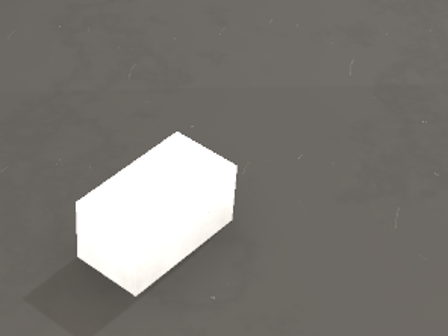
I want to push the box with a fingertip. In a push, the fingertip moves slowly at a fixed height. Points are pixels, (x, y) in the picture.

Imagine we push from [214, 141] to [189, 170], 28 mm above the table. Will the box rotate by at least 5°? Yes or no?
No
